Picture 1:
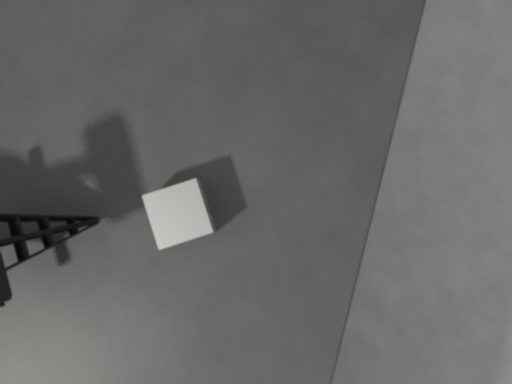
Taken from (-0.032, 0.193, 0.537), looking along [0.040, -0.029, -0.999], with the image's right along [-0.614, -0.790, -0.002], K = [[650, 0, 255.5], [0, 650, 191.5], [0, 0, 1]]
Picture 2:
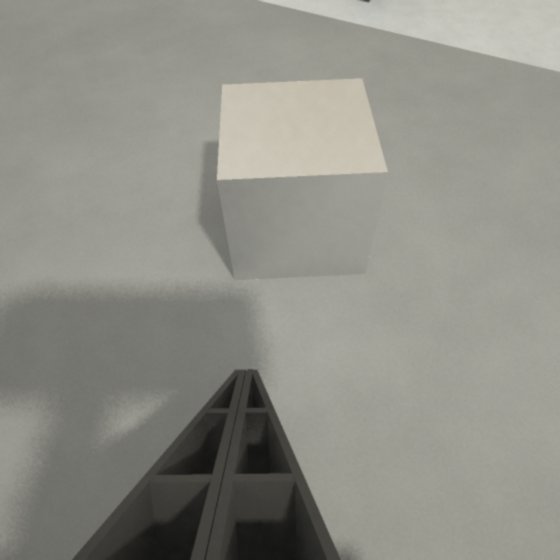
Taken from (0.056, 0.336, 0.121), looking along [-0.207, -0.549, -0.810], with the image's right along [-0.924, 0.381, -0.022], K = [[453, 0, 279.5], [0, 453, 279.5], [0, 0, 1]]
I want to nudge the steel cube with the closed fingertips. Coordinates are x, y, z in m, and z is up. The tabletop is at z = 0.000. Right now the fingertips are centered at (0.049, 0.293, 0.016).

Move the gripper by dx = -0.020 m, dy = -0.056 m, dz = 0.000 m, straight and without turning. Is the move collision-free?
No.

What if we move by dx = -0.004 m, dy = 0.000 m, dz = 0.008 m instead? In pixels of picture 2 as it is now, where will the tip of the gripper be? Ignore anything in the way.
(261, 372)
